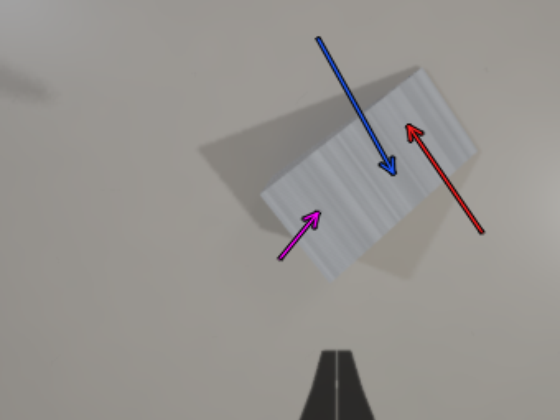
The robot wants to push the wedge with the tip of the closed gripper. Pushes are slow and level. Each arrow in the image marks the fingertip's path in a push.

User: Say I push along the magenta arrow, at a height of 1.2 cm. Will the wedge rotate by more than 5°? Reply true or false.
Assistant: false
